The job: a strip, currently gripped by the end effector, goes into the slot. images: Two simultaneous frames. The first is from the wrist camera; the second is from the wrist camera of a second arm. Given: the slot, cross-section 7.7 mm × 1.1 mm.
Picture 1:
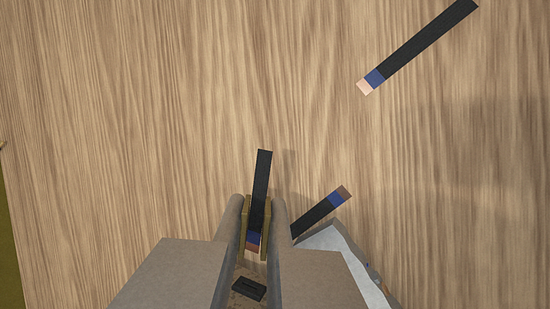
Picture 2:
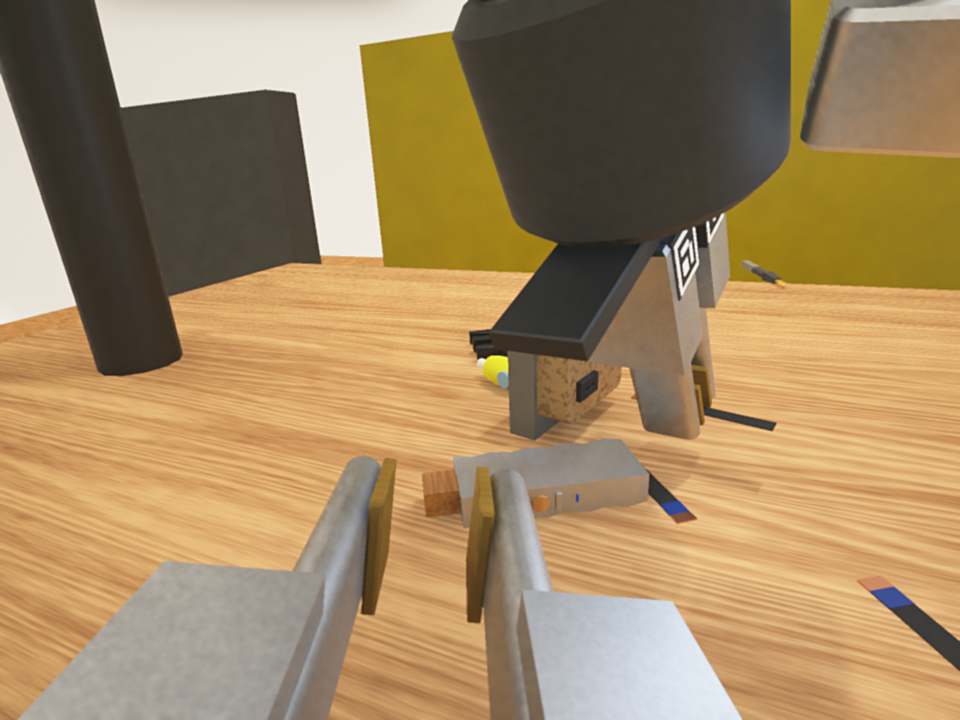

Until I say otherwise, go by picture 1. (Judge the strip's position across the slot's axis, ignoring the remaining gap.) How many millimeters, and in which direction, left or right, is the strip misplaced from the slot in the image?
1.3 mm, left
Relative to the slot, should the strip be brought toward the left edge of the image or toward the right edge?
It should be brought toward the right edge.
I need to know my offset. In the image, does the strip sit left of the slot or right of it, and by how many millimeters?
Left of it, 1.3 mm
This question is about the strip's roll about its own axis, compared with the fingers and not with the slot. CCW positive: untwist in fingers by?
+25°
